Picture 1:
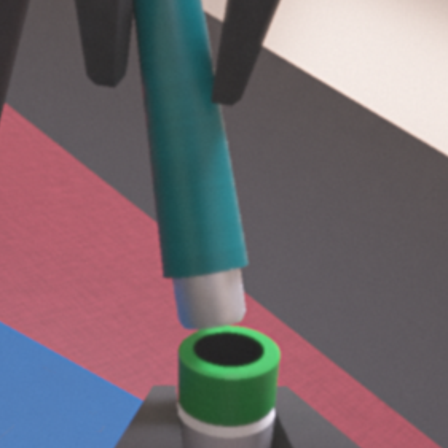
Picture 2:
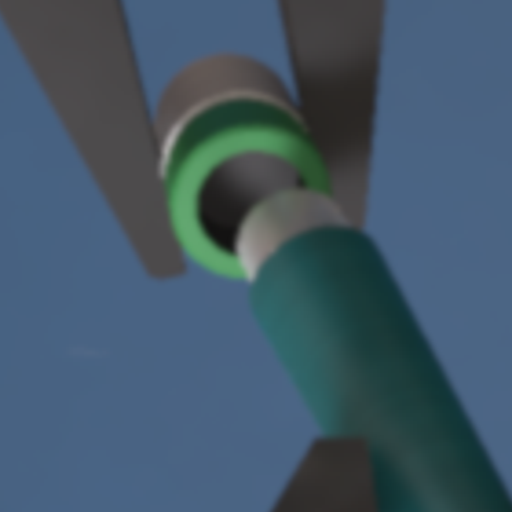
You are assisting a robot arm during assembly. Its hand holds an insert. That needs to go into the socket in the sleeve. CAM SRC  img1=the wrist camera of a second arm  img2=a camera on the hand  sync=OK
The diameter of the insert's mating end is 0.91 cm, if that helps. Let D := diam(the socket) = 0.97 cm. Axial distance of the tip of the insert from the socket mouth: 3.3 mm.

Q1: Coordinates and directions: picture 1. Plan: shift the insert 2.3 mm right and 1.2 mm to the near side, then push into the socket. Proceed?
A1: Not yet. Tilt the insert's tail end 10.3° right and 17.6° to the near side, pivoting on its tip. Then make that move, and guide it straight in.
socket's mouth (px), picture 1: (228, 348)
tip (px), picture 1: (212, 322)
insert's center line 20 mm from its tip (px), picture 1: (191, 172)
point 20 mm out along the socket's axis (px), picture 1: (236, 208)
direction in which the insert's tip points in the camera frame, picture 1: [0.17, 0.96, 0.22]
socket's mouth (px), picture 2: (252, 205)
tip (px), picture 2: (286, 228)
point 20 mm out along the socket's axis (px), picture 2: (284, 301)
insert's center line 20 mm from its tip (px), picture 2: (375, 388)
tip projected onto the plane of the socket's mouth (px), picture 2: (281, 214)
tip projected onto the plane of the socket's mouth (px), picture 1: (211, 343)
